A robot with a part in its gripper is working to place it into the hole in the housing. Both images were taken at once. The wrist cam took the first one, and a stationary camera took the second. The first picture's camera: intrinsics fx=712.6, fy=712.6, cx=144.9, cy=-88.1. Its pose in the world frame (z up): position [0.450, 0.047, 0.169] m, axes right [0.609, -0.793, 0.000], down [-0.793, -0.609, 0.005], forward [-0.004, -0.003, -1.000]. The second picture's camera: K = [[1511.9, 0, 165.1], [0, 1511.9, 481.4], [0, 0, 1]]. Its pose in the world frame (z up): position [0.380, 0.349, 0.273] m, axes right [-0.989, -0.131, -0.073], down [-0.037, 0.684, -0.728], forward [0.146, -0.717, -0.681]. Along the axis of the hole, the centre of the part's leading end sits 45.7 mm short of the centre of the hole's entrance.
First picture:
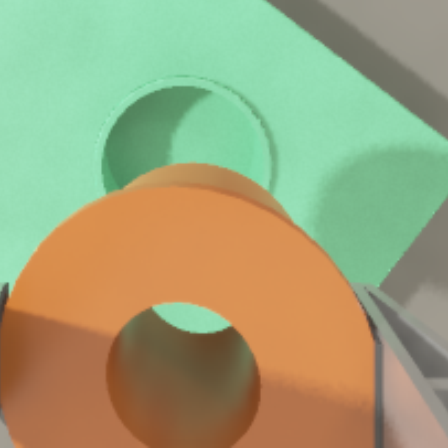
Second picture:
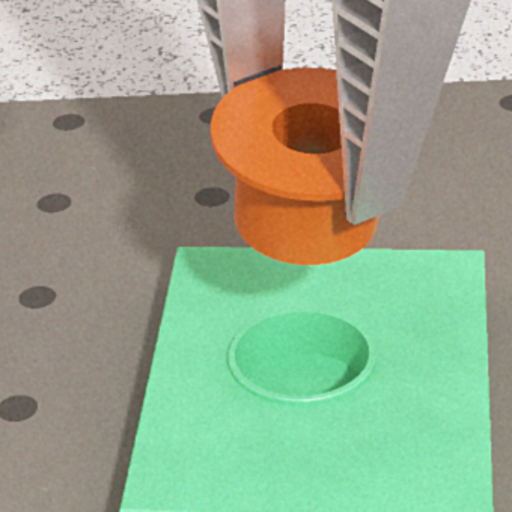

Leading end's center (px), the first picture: (197, 272)
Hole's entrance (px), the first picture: (182, 166)
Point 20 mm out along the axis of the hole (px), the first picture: (187, 201)
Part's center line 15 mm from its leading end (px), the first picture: (190, 320)
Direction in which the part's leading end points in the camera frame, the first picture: [0.14, 0.00, 0.99]
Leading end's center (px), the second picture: (305, 216)
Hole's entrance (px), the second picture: (301, 352)
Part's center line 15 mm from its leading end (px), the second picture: (309, 172)
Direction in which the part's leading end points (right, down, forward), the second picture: [0.01, 0.64, 0.77]
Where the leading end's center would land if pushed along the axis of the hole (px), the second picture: (307, 349)
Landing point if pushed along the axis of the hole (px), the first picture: (183, 175)
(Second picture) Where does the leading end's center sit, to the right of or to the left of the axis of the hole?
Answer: Right
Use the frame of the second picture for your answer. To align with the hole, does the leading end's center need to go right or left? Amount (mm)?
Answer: 1.6 mm left
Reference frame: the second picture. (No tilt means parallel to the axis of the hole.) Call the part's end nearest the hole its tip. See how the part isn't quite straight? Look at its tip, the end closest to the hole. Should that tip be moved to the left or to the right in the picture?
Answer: Right
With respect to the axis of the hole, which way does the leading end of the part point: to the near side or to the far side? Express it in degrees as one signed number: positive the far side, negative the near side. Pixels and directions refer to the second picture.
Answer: +7.2
